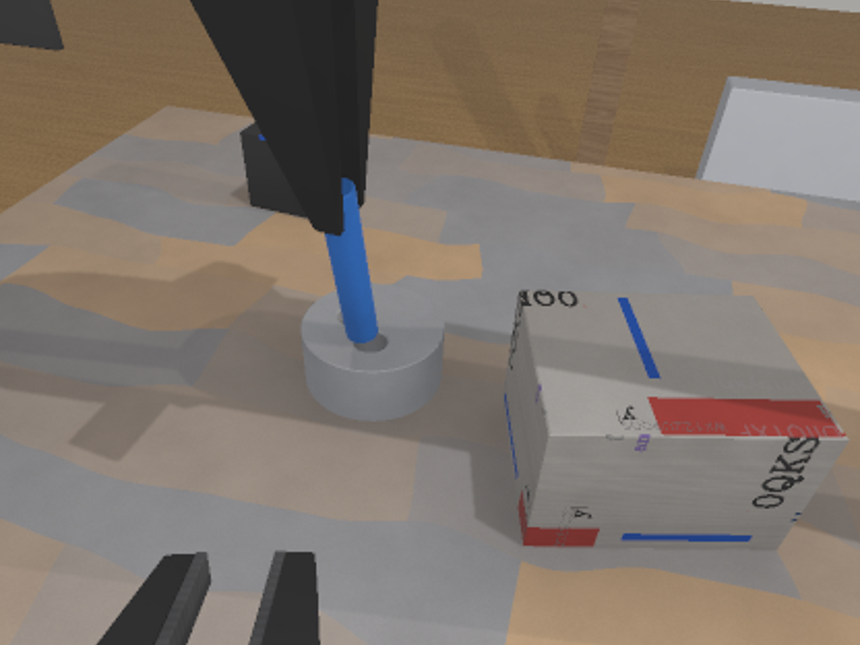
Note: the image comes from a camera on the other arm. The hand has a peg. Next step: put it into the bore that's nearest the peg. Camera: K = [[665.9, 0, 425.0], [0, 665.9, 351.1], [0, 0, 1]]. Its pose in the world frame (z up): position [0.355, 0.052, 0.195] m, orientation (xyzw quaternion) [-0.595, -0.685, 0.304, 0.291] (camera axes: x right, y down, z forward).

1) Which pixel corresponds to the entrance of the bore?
(370, 340)
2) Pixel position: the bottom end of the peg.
(362, 332)
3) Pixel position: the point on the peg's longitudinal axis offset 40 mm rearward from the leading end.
(347, 255)
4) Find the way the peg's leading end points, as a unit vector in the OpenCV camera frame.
[0.06, 0.65, 0.76]
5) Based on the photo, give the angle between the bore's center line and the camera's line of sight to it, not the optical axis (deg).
51 degrees
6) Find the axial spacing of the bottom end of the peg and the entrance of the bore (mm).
3.0 mm
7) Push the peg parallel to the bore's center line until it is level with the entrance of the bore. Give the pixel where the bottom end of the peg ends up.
(362, 338)
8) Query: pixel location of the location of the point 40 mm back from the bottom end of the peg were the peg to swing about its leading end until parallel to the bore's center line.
(359, 244)
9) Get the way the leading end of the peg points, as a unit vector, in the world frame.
[-0.16, 0.07, -0.98]
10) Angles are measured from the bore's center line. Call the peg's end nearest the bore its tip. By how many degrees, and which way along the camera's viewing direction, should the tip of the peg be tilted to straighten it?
8° toward the camera
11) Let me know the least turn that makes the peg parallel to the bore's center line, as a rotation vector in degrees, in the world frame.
[-4, -9, 0]
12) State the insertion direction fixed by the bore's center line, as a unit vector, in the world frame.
[0.00, 0.00, -1.00]
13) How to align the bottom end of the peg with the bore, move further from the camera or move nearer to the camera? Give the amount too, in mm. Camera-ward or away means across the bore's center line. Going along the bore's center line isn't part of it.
Nearer, 1.5 mm
